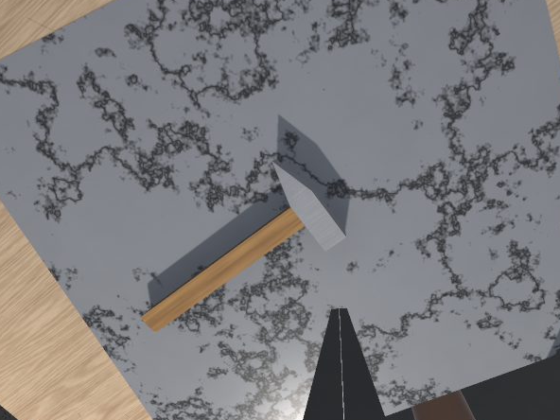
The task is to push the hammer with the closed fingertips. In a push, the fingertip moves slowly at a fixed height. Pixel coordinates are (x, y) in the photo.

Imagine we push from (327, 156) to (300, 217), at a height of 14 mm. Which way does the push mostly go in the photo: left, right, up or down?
down

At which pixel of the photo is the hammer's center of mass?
(300, 216)

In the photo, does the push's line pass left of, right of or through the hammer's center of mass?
Through it

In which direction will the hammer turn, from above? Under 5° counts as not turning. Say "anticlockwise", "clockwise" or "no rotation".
no rotation
